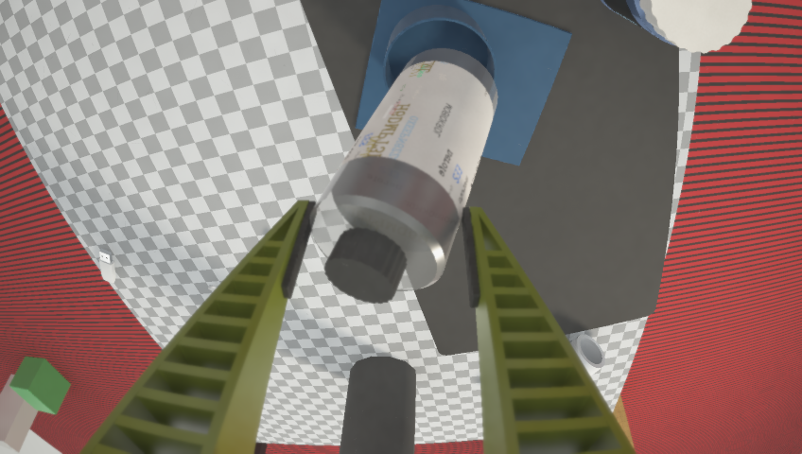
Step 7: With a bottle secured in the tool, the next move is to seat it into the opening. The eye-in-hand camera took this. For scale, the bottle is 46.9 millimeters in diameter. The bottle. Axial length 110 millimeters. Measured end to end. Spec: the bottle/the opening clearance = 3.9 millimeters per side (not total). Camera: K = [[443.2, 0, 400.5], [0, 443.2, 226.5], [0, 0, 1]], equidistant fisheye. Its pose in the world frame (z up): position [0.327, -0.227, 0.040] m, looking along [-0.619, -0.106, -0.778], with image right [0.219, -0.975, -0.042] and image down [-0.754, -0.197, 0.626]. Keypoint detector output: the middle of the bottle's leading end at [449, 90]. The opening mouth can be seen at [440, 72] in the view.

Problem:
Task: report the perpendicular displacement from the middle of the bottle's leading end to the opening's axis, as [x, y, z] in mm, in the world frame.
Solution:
[2.5, 4.5, 0.0]
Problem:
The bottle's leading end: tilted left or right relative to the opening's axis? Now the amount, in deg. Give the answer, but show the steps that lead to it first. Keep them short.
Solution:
Leading end at [449, 90]
50 mm back along its center line: [417, 156]
If it were straight, that would be at [456, 139]
The difference has a component of 41.0 px left
At about 2.63 px/mm, that's 41.0 / 2.63 = 15.6 mm
Its back end leans asin(15.6 / 50) = 18° that way, so its leading end points right
Answer: 18° right
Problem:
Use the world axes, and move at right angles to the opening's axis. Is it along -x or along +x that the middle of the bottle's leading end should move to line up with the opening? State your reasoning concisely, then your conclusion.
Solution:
Move right ≈ -3.2 mm, along [0.38, -0.93, 0.00]
Move to the far side ≈ -4.1 mm, along [-0.93, -0.38, 0.00]
x: -3.2 × 0.38 + -4.1 × -0.93 = 2.6 mm
Answer: +x
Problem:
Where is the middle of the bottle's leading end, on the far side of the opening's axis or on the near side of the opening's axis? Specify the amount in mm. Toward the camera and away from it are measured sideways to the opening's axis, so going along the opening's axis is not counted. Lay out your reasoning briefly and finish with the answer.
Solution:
Leading end at [449, 90], opening at [440, 72]
Gap along the axis ≈ 15.7 mm
Pushed straight in, it lands at [447, 79]
Its miss has a component of 7.5 px to the far side
Scale that way ≈ 1.86 px/mm
Offset = 7.5 / 1.86 = 4.0 mm
Answer: 4.0 mm to the far side
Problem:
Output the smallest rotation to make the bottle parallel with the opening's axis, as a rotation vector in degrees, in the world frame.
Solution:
[14, 15, 0]
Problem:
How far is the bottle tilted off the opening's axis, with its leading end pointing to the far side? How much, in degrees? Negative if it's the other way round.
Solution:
-9
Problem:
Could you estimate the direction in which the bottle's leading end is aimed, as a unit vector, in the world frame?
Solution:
[0.25, -0.23, -0.94]
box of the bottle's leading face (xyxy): [406, 50, 493, 127]
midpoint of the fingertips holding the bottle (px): [388, 209]
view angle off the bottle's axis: 35°
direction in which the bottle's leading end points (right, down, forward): [0.32, -0.73, 0.60]
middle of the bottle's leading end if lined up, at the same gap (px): [441, 83]
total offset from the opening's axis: 5.2 mm
